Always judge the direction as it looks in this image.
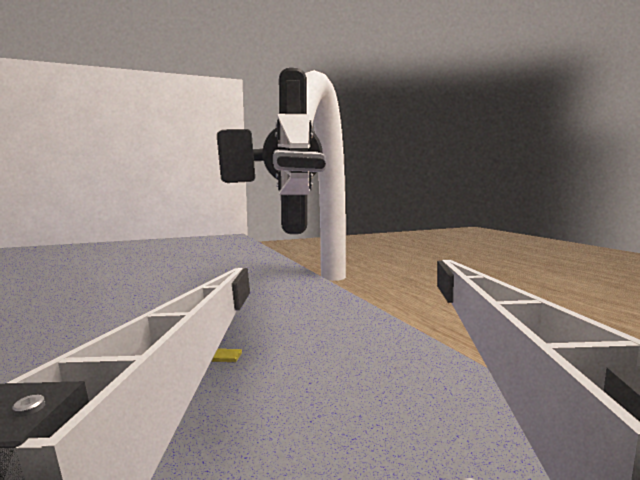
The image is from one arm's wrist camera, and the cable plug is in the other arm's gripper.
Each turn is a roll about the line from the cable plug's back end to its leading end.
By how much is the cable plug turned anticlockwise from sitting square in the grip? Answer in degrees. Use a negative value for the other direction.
-2.6
